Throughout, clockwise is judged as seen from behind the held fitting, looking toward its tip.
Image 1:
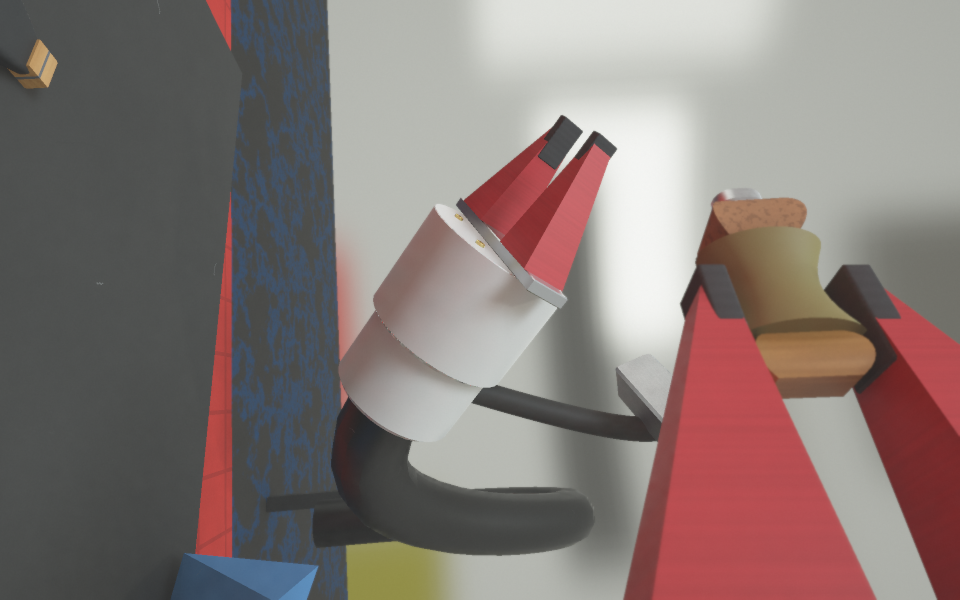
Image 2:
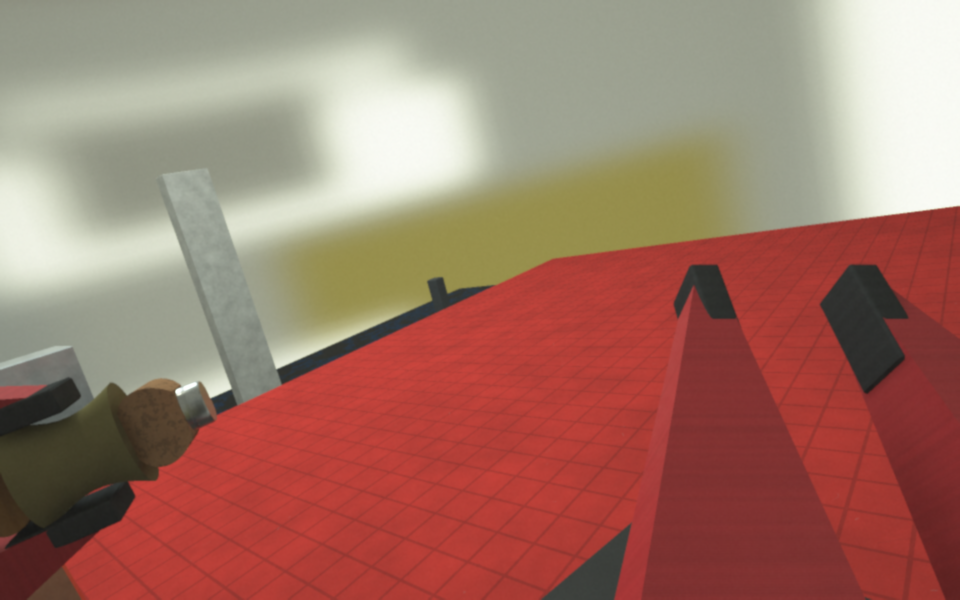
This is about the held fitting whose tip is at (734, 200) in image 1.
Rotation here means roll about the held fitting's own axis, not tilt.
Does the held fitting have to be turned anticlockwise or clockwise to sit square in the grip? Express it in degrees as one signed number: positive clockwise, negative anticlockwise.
5
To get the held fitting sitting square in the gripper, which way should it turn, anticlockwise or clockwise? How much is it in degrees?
clockwise, 5 degrees
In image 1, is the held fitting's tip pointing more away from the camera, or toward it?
away
